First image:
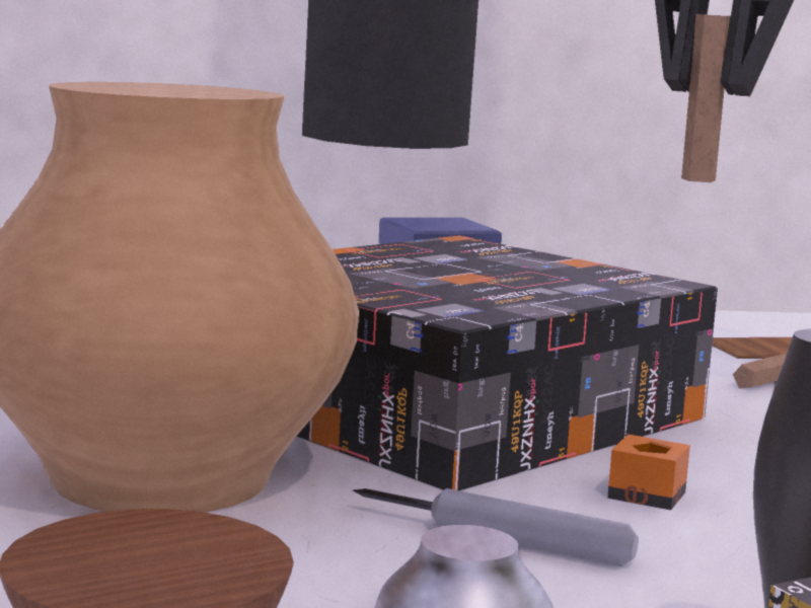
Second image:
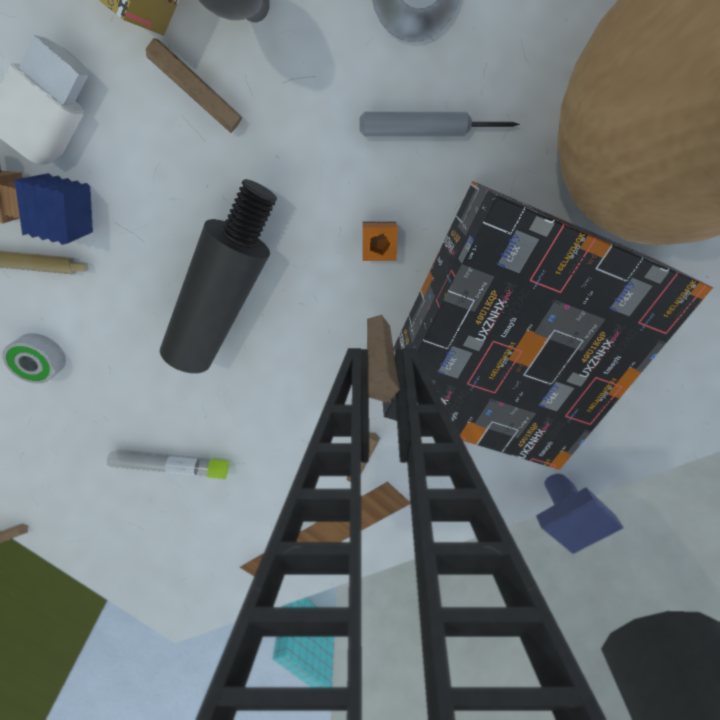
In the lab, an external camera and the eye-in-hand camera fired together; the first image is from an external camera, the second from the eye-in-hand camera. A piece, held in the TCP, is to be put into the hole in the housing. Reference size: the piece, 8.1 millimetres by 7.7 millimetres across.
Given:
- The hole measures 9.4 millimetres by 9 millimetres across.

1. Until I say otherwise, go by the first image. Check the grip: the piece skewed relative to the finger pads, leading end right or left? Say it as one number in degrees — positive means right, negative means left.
0
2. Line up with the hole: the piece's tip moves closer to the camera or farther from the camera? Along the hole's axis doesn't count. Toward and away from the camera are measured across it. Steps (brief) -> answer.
The first image: leading end at (698,180), hole at (651,447)
The second image: leading end at (377,325), hole at (379,244)
Let g be the gap along the axis, d the offset away from the first image's camera, and s the offset to the right in the first image
s ≈ 5.2 mm
In the first image it looks 63.9 mm out along the axis: 0.96 g + 0.28 d = 63.9
In the second image it looks 25.4 mm out along the axis: 0.26 g + 0.96 d + 0.04 s = 25.4
Solving: g = 64.0 mm, d = 8.9 mm
Final answer: Closer
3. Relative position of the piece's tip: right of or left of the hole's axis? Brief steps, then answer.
Leading end at (698,180), hole at (651,447)
Gap along the axis ≈ 64.1 mm
Pushed straight in, it lands at (674,439)
Its miss has a component of 21.9 px right
Scale that way ≈ 4.18 px/mm
Offset = 21.9 / 4.18 = 5.2 mm
Final answer: Right
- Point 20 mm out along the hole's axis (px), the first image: (658,366)
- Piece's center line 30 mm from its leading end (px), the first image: (710,51)
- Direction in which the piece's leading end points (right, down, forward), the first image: [-0.05, 0.97, 0.22]
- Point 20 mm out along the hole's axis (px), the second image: (382,257)
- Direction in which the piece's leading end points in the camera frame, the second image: [0.00, -0.49, 0.87]
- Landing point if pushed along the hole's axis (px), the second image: (372,265)
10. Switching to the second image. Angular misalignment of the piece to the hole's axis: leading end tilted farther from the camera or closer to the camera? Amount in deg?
Farther, 1°
